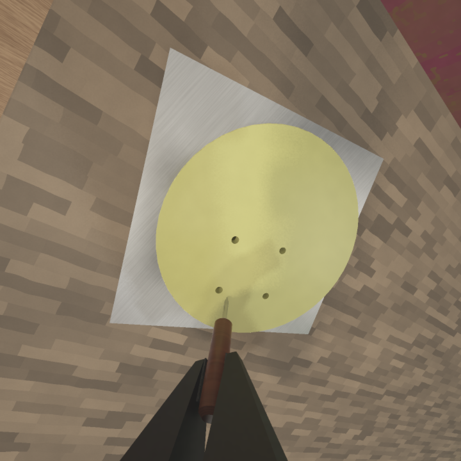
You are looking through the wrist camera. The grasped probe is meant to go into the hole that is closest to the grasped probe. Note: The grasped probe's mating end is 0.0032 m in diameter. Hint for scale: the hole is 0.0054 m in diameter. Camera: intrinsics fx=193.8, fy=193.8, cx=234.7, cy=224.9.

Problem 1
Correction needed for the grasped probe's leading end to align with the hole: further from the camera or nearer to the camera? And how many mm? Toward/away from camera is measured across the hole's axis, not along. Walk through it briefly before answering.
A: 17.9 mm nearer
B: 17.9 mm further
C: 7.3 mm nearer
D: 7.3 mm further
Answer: Tip at (227, 297), hole at (219, 290)
Gap along the axis ≈ 1.0 mm
Pushed straight in, it lands at (226, 296)
Its miss has a component of 8.6 px further from the camera
Scale that way ≈ 1.18 px/mm
Offset = 8.6 / 1.18 = 7.3 mm
Answer: C
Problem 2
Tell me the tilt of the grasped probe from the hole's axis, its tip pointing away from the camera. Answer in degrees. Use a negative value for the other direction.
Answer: -2
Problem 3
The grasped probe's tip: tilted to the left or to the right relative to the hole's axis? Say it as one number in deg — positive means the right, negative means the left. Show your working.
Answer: Tip at (227, 297)
50 mm back along its center line: (216, 373)
If it were straight, that would be at (251, 359)
The difference has a component of 38.3 px to the left
At about 2.17 px/mm, that's 38.3 / 2.17 = 17.6 mm
Its tail end leans asin(17.6 / 50) = 21° that way, so its tip points to the right
Answer: +21
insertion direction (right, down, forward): [-0.27, -0.26, 0.93]
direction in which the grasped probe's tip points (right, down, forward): [0.06, -0.39, 0.92]
